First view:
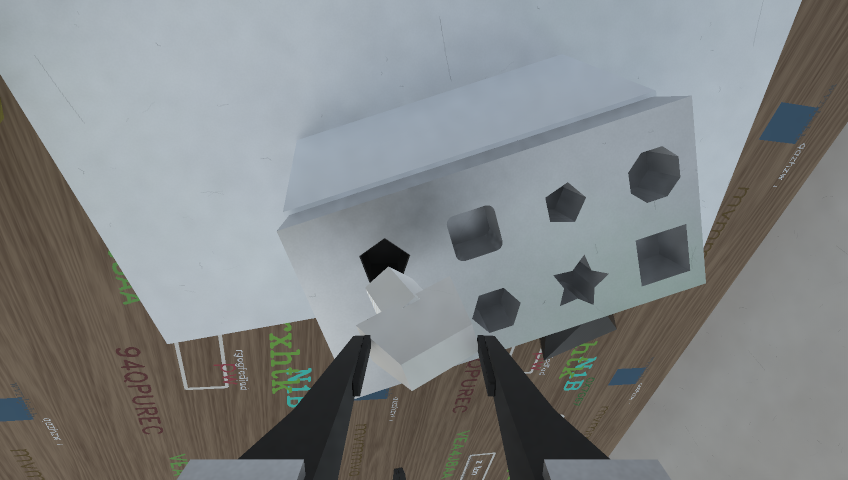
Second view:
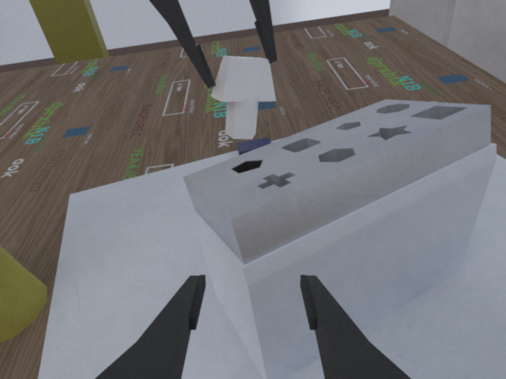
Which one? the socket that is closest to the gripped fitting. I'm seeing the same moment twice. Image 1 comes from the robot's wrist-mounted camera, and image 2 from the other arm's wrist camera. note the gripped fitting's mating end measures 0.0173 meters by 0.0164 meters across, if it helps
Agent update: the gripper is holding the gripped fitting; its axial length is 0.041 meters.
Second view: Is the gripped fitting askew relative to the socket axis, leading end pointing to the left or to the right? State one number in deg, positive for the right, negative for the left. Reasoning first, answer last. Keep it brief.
Leading end at (241, 135)
30 mm back along its center line: (244, 80)
If it were straight, that would be at (226, 81)
The difference has a component of 18.1 px to the right
At about 1.9 px/mm, that's 18.1 / 1.9 = 9.5 mm
Its back end leans asin(9.5 / 30) = 18° that way, so its leading end points to the left
Final answer: -18

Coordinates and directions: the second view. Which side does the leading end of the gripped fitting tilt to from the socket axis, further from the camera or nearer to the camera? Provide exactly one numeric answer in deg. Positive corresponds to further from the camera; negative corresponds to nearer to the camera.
2

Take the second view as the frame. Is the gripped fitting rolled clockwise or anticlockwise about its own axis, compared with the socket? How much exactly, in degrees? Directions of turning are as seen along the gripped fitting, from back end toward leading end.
Anticlockwise, 1°

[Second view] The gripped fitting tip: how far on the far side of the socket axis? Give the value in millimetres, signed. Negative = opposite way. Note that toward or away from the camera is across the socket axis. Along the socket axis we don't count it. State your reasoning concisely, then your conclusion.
The second view: leading end at (241, 135), socket at (247, 166)
The first view: leading end at (388, 289), socket at (385, 263)
Let g be the gap along the axis, d the offset away from the second view's camera, and s the offset to the right in the second view
s ≈ 0.9 mm
In the second view it looks 17.3 mm out along the axis: 0.95 g + 0.31 d = 17.3
In the first view it looks 9.1 mm out along the axis: 0.37 g - 0.93 d + 0.06 s = 9.1
Solving: g = 18.9 mm, d = -2.2 mm
Final answer: -2.2
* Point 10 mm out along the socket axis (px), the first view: (385, 273)
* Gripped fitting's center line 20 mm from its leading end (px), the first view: (410, 317)
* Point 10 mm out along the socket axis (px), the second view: (243, 150)
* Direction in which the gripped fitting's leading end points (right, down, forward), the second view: [-0.08, 0.92, 0.39]
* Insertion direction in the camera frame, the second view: [0.25, 0.89, 0.38]
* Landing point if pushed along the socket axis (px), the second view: (249, 166)
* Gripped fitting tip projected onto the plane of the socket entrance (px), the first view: (387, 268)
